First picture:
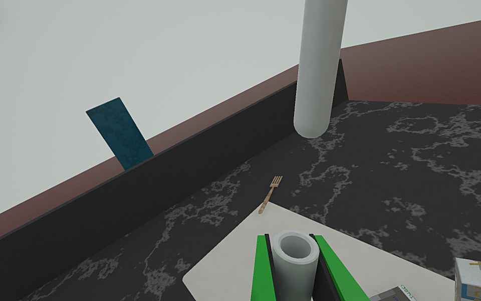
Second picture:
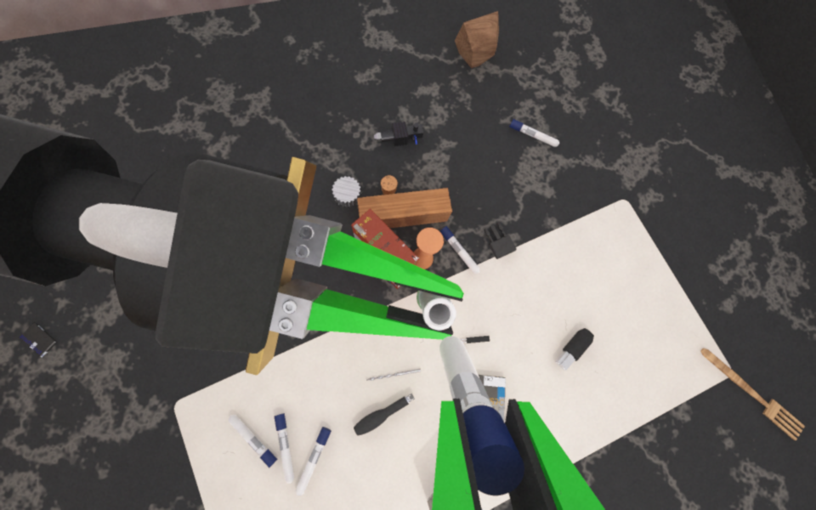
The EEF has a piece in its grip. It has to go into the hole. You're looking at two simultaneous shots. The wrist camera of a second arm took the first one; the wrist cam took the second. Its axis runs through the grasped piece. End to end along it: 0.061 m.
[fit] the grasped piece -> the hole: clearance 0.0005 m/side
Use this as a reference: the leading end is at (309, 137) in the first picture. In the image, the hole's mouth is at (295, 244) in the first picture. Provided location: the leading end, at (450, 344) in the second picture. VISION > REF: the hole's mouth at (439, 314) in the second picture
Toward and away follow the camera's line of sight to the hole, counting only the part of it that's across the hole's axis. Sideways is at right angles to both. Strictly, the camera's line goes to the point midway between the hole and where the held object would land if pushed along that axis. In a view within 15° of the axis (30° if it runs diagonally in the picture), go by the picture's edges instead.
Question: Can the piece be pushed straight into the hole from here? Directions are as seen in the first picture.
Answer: Yes. It's lined up and straight, so slide it straight in.
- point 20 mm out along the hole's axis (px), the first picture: (302, 187)
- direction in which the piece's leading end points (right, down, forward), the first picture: [0.00, 0.93, 0.36]
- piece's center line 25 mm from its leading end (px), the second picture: (462, 378)
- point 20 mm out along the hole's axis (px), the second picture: (445, 330)
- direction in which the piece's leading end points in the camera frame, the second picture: [-0.01, -0.13, 0.99]
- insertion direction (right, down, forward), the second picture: [-0.01, -0.13, 0.99]
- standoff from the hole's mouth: 35 mm
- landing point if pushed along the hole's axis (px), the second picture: (439, 314)
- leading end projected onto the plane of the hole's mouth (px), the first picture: (295, 245)
